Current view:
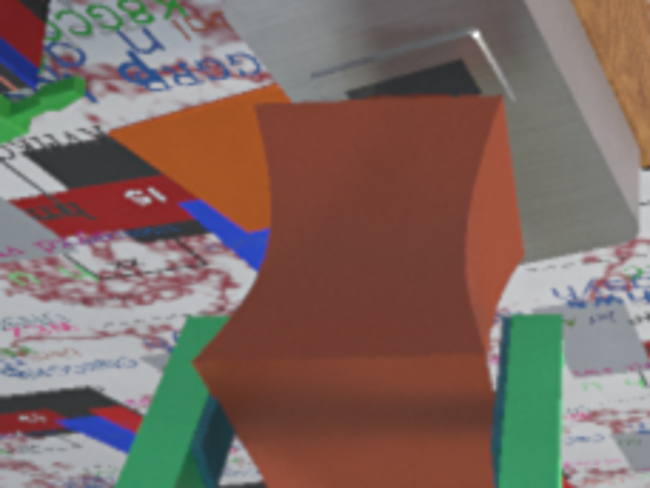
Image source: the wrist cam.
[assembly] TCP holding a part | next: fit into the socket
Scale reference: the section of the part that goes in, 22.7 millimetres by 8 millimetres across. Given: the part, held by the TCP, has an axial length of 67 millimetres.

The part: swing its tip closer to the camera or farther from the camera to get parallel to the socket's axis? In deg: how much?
Closer, 3°
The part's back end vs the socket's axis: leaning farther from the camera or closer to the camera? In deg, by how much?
Closer, 3°
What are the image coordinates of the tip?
(410, 106)
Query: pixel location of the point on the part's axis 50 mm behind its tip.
(381, 338)
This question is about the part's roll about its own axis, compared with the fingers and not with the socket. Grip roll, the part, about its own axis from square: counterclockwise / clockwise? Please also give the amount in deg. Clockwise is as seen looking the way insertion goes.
Counterclockwise, 2°
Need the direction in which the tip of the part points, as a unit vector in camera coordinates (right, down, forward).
[0.00, -0.84, 0.55]
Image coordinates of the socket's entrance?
(413, 92)
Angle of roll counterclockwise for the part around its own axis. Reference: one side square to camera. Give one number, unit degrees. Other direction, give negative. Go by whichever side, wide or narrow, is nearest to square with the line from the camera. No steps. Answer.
16
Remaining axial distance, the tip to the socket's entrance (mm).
3.3 mm
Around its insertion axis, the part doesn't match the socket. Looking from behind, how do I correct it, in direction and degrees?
Counter-clockwise by 18°
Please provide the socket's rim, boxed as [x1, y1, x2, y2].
[343, 58, 483, 124]
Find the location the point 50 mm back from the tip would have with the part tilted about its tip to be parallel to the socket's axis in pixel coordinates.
(373, 346)
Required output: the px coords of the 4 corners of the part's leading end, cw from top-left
(367, 96), (448, 93), (452, 115), (373, 118)
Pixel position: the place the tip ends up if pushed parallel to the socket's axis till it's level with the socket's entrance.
(412, 92)
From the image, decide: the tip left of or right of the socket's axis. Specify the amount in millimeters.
Left, 0.1 mm
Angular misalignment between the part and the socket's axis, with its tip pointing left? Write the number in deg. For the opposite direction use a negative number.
1
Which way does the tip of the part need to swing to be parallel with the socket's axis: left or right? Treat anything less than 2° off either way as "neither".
neither
